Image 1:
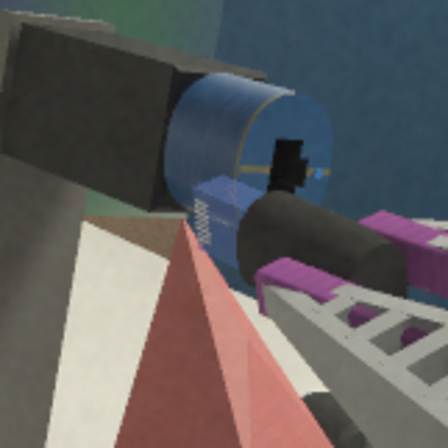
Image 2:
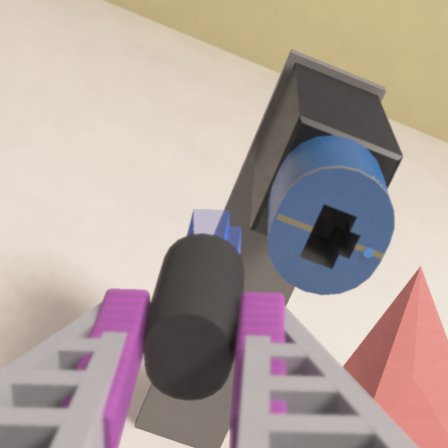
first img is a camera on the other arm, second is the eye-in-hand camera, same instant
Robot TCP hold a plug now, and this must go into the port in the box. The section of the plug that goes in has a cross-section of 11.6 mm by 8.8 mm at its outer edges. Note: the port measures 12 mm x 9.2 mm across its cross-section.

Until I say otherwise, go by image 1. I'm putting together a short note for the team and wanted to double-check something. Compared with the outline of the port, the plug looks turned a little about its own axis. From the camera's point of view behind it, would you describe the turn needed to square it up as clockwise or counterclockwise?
Clockwise
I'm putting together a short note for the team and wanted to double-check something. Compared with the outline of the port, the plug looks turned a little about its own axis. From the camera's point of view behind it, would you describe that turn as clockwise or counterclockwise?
Counterclockwise
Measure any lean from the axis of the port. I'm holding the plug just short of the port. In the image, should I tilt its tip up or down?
Down
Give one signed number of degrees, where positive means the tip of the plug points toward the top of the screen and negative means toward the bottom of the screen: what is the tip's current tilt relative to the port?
3
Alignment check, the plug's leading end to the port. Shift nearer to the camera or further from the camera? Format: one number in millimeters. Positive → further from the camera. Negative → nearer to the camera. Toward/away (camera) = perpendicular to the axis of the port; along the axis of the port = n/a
19.5
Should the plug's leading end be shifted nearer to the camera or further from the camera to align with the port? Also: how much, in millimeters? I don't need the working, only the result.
Further, 19.5 mm
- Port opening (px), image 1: (284, 172)
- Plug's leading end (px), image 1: (209, 211)
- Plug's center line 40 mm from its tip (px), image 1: (377, 290)
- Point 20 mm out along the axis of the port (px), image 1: (363, 198)
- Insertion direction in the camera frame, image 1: [-0.62, -0.16, 0.77]
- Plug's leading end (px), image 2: (211, 237)
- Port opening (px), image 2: (328, 237)
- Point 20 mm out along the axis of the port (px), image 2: (334, 282)
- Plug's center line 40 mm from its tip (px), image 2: (187, 357)
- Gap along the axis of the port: 5.6 mm
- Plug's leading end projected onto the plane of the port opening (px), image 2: (213, 225)
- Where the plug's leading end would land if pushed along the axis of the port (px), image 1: (188, 203)
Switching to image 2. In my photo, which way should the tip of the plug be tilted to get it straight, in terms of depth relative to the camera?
Away from the camera
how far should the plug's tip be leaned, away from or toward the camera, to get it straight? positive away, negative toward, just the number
+3°
